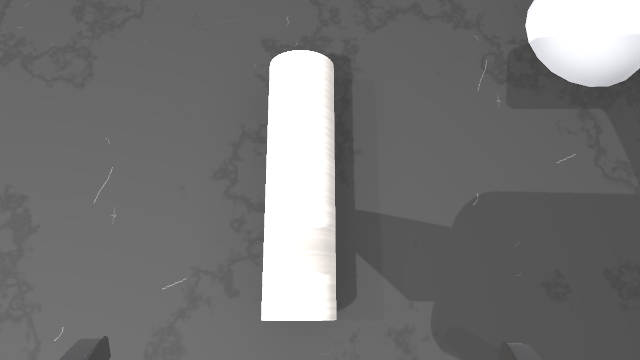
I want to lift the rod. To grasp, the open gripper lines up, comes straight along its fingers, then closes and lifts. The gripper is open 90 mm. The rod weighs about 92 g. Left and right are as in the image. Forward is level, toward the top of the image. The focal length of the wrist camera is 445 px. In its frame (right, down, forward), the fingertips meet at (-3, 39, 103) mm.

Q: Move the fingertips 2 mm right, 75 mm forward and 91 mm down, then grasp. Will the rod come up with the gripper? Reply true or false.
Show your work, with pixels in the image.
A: Open fingertips: (217, 160) and (407, 164)
Their height above the table: 19 mm
Way in: clear.
The fingers overlap it by 18 mm from their tips.
Width at the pads: 32 mm
Once gripped, the pads press on it head-on.
Weight: about 92 g
Center of mass: (300, 183)
The pads can hold that.
Answer: true

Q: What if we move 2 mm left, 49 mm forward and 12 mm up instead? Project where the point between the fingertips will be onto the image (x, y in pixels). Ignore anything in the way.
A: (298, 130)

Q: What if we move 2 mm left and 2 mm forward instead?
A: (297, 340)

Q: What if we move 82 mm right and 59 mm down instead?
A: (531, 333)

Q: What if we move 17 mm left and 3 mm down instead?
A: (233, 347)

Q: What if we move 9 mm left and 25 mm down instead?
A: (275, 339)

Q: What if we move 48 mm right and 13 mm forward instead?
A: (504, 289)
